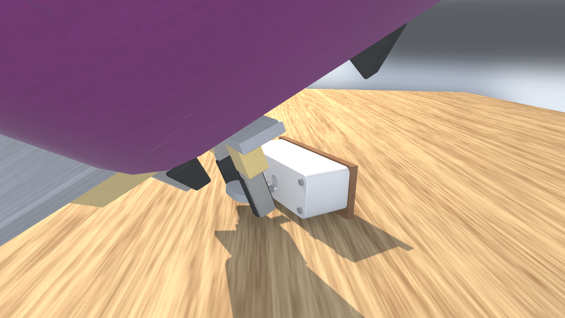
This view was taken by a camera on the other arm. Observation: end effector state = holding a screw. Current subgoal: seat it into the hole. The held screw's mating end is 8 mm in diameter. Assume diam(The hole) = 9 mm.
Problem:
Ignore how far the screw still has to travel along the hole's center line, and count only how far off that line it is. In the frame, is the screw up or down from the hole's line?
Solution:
It's down from the line in the frame.

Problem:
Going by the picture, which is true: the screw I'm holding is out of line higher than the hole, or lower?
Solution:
lower

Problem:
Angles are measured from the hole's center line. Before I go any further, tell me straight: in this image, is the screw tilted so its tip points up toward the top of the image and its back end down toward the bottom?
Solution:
No
